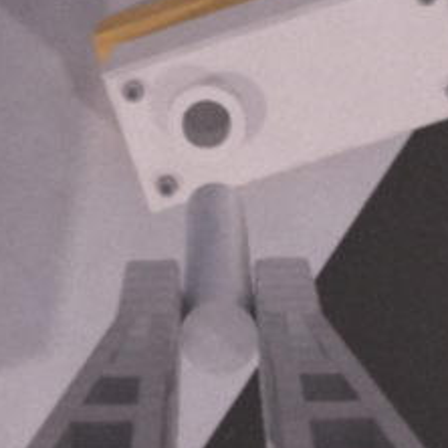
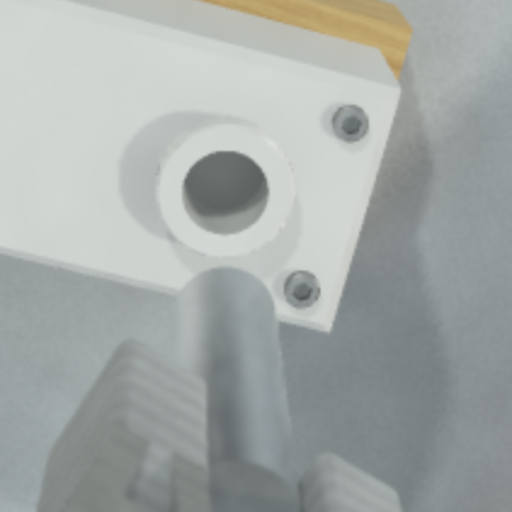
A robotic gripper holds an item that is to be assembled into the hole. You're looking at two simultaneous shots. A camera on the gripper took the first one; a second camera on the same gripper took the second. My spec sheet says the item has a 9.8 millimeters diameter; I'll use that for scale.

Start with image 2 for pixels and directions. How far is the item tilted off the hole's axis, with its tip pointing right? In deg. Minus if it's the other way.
0
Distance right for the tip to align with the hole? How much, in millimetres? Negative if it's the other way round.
0.8
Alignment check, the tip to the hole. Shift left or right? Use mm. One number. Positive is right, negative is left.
0.8
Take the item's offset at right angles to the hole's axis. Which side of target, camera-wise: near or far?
Near.
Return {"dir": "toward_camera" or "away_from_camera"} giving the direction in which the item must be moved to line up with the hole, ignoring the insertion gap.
{"dir": "away_from_camera"}
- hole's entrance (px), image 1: (206, 124)
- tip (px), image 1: (215, 210)
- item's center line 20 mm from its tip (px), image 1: (217, 269)
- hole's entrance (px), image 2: (225, 192)
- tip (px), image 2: (224, 316)
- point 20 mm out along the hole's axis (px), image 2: (228, 248)
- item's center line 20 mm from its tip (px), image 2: (227, 412)
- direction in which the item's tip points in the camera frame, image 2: [-0.09, -0.15, 0.99]
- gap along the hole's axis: 42.2 mm
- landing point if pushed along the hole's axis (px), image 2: (218, 183)
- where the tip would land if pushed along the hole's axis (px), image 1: (212, 126)
